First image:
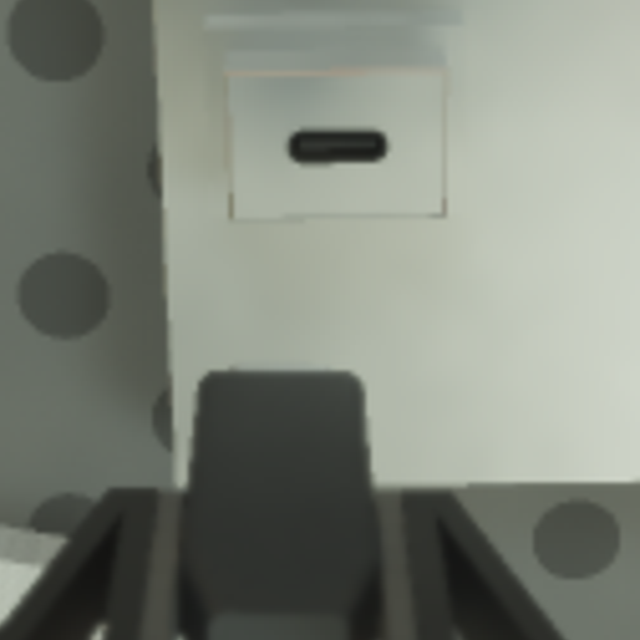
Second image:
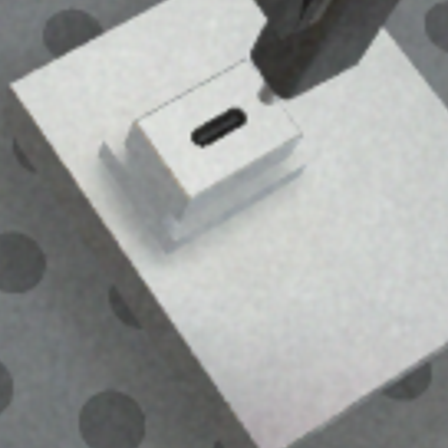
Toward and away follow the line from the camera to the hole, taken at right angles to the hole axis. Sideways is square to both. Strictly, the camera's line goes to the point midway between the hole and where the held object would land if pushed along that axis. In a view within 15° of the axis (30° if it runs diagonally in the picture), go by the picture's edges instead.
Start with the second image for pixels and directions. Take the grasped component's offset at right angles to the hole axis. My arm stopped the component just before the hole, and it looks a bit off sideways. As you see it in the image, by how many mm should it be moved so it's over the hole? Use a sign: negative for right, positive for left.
+5 mm

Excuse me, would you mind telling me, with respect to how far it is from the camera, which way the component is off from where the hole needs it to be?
Too near the camera
